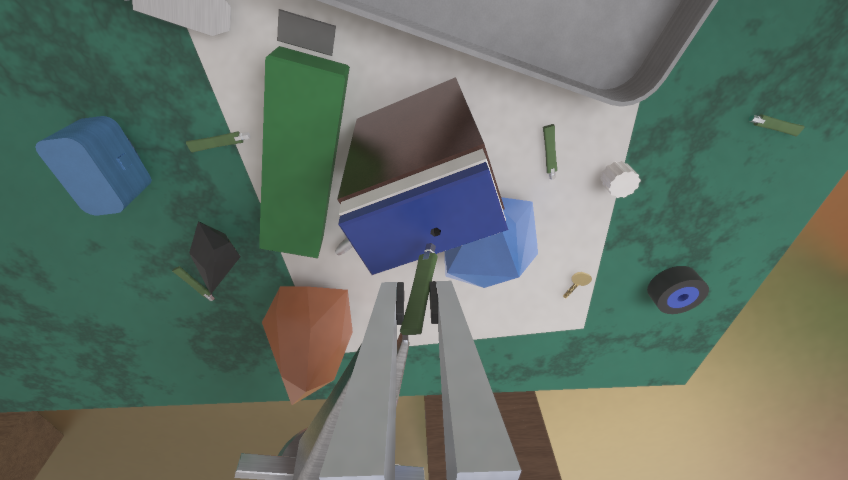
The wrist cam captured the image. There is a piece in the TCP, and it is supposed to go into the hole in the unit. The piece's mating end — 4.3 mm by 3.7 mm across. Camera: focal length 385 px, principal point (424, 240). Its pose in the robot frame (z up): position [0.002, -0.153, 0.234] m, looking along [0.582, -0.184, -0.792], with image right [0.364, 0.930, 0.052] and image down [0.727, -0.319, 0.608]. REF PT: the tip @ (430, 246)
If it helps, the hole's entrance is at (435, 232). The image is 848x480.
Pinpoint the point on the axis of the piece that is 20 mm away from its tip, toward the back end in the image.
(421, 286)

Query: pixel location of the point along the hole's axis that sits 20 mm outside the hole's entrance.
(439, 265)

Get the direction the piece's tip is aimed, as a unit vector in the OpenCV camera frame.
[0.18, -0.69, 0.70]

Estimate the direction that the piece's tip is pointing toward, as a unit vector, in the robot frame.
[-0.03, 0.26, -0.97]

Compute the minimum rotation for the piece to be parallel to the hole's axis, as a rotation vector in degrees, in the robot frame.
[-15, -2, 0]

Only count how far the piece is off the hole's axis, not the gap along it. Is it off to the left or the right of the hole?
left

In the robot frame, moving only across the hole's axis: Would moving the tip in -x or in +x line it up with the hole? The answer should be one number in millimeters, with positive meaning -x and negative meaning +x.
1.5

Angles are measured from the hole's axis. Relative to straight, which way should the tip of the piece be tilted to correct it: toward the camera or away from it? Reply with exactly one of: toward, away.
away

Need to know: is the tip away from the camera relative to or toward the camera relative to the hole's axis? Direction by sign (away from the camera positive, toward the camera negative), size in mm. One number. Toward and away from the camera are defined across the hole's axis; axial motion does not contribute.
2.3

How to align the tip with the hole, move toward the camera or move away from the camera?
toward

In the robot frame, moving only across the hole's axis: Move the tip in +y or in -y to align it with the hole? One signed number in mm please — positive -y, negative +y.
-3.1

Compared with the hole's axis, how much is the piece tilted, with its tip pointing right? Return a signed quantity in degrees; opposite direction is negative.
13.9

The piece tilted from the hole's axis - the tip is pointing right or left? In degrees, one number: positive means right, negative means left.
13.9
